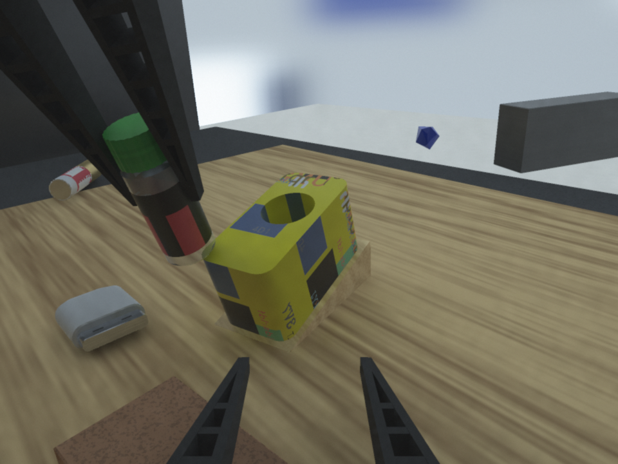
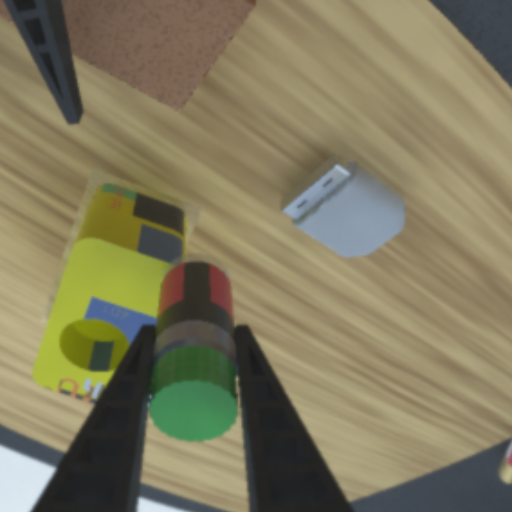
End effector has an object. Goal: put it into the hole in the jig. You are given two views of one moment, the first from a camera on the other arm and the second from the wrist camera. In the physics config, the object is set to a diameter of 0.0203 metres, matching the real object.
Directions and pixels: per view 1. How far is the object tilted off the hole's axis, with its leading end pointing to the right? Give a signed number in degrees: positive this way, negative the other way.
1.3

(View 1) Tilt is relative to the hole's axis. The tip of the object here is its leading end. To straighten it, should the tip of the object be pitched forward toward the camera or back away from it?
The tip should be pitched forward toward the camera.

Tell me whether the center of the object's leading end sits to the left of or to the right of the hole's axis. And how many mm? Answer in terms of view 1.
left, 42.5 mm

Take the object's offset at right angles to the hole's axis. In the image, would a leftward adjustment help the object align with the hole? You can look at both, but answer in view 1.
No

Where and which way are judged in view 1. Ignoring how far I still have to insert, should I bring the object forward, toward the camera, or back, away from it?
I should bring it back.

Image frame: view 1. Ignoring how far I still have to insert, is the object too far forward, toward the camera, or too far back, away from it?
It's too far forward.
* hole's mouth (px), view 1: [287, 207]
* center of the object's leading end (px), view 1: [192, 251]
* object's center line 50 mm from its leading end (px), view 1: [139, 140]
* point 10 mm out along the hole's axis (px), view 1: [282, 188]
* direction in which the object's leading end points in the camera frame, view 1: [0.20, 0.76, 0.62]
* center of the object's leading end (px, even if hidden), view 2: [196, 279]
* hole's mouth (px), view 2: [94, 346]
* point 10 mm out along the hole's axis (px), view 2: [90, 367]
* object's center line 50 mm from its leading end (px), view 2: [194, 395]
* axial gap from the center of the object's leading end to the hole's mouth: 1.6 mm
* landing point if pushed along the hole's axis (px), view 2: [196, 276]
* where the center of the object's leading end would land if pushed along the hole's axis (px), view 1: [193, 254]

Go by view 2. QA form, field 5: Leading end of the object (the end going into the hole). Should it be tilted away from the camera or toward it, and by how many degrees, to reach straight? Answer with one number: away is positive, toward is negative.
-3.4°

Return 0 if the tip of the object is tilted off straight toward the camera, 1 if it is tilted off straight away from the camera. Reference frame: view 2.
1

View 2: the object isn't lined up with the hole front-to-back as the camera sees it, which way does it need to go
back, away from the camera

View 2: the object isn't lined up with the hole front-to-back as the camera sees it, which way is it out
forward, toward the camera
